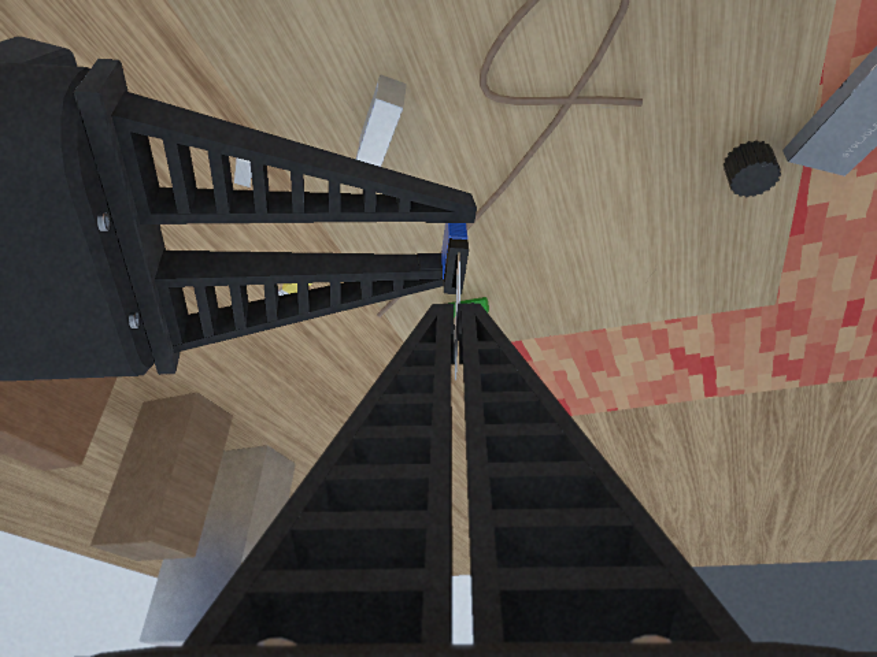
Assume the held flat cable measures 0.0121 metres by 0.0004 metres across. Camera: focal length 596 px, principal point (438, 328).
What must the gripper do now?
Swing the held flat cable's rear end 4 deg right, pivoting on its tip. Roll it 8 deg clockwise, as seen from its rear end. Shift the held flat cable 0.001 m left and 0.011 m farther from the camera. Then push it straight in.
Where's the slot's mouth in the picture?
(456, 272)
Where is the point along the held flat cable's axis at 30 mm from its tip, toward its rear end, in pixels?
(455, 345)
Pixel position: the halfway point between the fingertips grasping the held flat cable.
(456, 318)
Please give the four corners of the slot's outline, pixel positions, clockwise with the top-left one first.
(456, 255), (460, 255), (455, 288), (452, 288)
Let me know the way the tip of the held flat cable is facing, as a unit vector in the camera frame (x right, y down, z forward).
[0.05, -0.67, 0.74]
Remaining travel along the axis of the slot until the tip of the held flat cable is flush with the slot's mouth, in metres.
0.014 m
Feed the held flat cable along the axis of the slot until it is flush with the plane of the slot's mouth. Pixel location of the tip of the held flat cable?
(457, 242)
